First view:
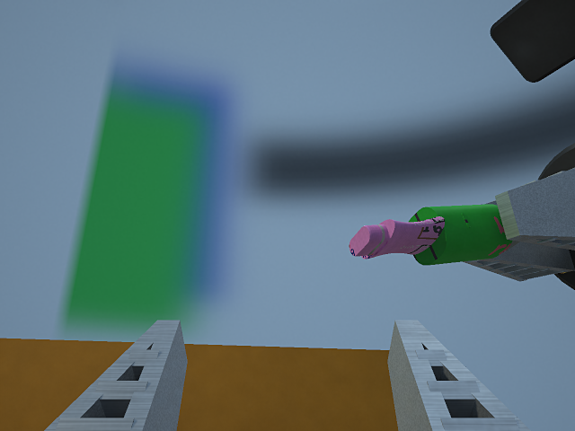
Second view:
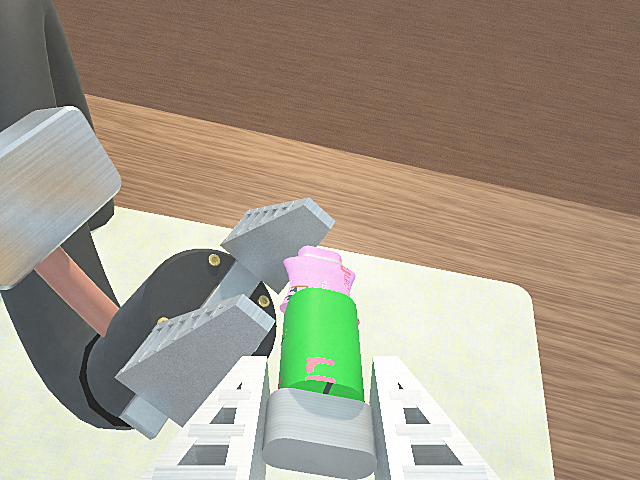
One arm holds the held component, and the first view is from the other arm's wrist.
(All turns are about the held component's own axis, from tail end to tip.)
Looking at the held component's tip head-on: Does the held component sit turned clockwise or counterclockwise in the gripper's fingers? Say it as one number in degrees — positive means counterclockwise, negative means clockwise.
16
